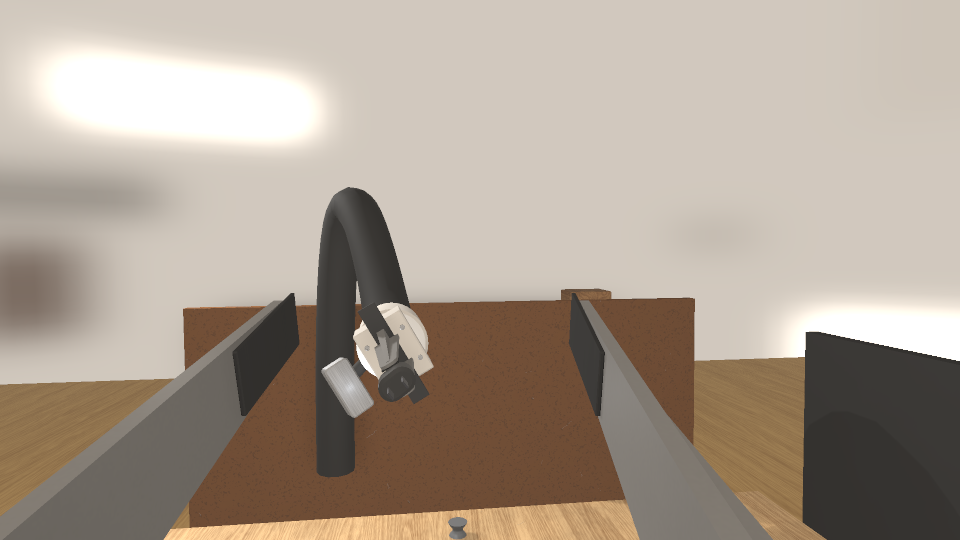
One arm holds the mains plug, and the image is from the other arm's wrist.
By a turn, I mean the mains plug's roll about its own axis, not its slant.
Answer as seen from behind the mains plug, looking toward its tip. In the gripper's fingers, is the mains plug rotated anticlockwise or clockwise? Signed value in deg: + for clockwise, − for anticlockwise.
7.5
